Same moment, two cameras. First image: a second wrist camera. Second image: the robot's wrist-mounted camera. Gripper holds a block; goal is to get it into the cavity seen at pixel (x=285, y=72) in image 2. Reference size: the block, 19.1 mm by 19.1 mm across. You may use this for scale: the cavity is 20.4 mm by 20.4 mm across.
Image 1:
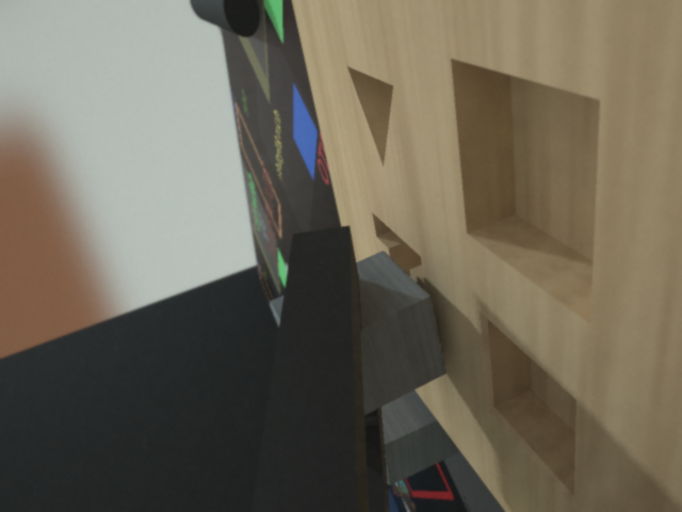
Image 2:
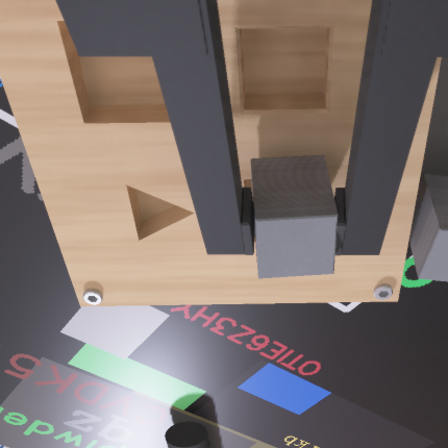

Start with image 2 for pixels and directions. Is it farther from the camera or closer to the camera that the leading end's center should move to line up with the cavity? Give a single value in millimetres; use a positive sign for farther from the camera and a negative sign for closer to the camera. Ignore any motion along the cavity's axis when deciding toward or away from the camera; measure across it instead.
-31.2

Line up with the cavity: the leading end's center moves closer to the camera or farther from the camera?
Closer

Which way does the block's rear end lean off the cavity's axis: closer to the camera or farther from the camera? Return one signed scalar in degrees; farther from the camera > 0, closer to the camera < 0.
0

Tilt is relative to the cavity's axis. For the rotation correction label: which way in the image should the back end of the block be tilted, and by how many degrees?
Left, 4°

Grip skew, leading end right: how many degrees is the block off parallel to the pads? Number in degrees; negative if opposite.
-6
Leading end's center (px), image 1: x=415, y=309
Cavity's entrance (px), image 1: x=524, y=405
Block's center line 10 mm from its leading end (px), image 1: x=370, y=331
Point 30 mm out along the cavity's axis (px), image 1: x=344, y=490
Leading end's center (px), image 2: x=287, y=186
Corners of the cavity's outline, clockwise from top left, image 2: x=239, y=30, x=330, y=29, x=326, y=110, x=244, y=111
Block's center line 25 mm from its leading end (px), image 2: x=296, y=248
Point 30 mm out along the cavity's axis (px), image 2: x=287, y=143
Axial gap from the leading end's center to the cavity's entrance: 2.5 mm
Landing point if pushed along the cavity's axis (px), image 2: x=287, y=180
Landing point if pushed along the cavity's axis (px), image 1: x=426, y=305
